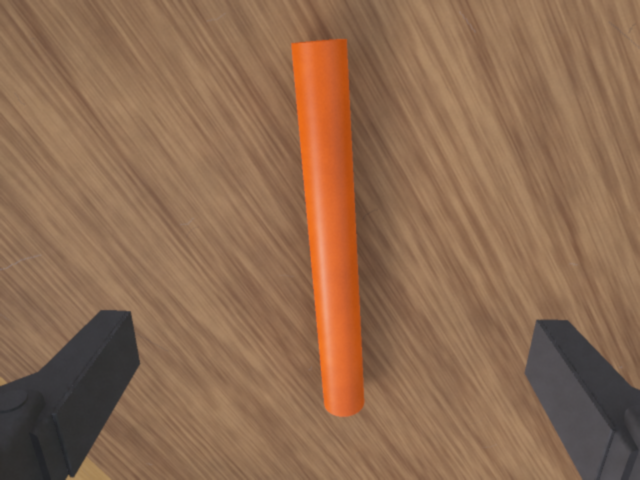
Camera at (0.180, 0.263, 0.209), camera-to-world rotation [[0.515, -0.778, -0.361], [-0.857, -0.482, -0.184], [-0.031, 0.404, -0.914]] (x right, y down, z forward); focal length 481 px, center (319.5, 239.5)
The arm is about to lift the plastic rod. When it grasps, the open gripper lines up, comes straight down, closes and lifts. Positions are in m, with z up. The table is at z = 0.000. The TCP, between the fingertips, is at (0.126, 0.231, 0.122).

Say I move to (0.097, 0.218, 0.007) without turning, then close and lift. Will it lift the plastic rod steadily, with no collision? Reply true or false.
true

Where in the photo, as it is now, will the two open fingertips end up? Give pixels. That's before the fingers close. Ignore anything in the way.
(232, 248) and (418, 251)

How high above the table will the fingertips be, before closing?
0.007 m
